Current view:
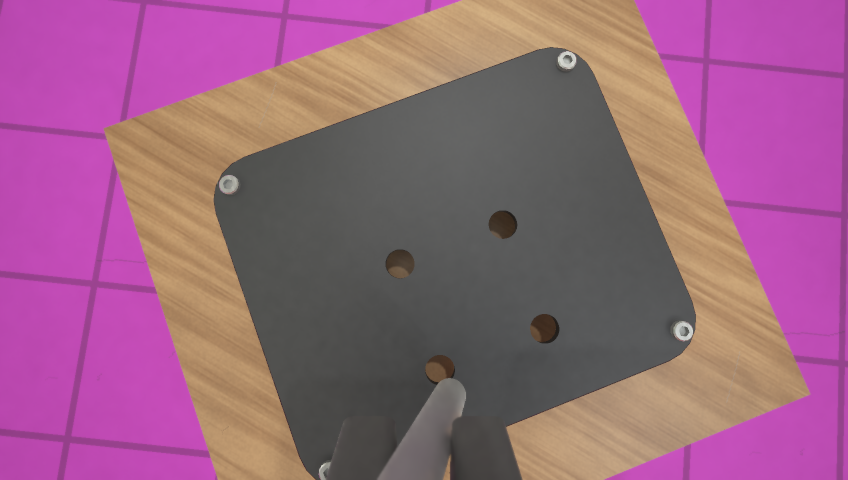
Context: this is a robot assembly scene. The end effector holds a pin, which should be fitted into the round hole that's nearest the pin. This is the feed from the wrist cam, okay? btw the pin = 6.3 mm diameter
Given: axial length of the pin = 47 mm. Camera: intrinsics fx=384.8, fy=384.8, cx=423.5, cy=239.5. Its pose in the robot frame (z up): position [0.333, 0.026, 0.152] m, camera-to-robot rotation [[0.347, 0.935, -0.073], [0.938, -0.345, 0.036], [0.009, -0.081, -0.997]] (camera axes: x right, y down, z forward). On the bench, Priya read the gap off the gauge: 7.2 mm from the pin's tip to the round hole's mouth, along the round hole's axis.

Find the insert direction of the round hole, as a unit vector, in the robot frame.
[0.00, 0.00, -1.00]

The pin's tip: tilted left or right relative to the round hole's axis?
Right

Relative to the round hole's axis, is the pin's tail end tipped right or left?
Left

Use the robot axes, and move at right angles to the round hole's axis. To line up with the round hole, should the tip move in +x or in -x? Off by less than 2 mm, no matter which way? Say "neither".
-x

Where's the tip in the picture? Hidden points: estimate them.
(450, 393)

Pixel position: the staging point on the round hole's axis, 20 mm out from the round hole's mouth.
(446, 400)

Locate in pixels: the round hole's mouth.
(440, 370)

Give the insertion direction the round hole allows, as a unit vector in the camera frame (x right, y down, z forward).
[-0.01, 0.08, 1.00]

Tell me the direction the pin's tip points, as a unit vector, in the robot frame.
[0.12, 0.16, -0.98]

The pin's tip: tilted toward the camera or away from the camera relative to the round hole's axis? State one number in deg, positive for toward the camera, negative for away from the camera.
-5

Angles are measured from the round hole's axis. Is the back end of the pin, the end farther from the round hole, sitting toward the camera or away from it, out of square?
Toward the camera

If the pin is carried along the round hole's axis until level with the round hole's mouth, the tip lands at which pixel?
(448, 383)

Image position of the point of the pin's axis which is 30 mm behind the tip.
(423, 455)

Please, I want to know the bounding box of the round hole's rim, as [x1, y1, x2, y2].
[425, 354, 454, 385]

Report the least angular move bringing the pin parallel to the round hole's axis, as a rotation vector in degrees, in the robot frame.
[-9, 7, 0]

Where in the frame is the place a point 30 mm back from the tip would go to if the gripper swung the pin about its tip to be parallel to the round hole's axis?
(469, 470)

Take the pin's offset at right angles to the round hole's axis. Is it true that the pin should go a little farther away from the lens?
No

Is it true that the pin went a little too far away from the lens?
Yes

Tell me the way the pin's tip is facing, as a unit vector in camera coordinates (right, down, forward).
[0.18, 0.13, 0.97]
